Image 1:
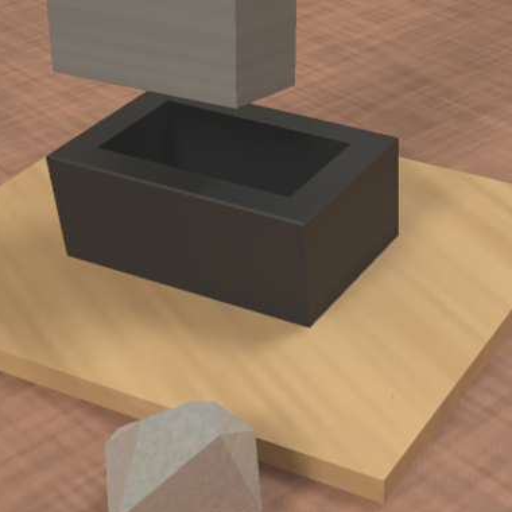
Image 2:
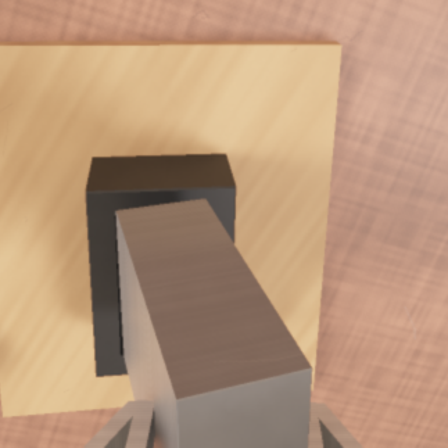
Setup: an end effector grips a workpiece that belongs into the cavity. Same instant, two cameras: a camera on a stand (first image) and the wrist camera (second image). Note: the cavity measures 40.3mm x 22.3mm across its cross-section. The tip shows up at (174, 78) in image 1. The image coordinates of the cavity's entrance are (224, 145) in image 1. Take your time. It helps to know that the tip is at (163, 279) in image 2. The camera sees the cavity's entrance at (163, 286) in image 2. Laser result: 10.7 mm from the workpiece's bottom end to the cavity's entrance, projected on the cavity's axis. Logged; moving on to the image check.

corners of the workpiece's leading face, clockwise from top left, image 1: (52, 71), (121, 52), (295, 85), (236, 109)
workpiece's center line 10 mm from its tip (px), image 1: (172, 19)
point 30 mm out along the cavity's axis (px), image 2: (167, 371)
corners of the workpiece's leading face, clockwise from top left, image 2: (115, 210), (205, 198), (206, 339), (124, 356)
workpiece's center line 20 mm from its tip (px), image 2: (184, 332)
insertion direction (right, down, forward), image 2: [-0.15, -0.33, 0.93]
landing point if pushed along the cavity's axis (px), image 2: (162, 254)
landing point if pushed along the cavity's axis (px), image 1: (182, 135)

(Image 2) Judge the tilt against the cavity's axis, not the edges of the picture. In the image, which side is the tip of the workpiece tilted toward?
Left

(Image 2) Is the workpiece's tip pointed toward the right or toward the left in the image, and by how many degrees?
Toward the left, 10°

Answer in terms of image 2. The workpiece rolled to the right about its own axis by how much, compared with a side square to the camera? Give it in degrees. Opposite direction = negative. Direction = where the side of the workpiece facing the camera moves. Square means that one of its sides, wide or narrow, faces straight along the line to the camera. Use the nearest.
+16

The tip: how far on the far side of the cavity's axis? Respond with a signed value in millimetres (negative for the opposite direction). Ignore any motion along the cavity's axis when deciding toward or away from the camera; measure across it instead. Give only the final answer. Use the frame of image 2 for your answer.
-9

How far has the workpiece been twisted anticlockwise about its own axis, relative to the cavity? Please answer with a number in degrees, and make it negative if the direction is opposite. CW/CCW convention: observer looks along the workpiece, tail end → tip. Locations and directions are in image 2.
+1

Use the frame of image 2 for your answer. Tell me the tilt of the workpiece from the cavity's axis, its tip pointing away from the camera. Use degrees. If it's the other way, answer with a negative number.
+1

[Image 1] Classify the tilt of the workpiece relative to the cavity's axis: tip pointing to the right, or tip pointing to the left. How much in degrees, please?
5° left

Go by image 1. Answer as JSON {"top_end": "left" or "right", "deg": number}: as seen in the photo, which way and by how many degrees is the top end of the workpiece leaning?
{"top_end": "right", "deg": 5}
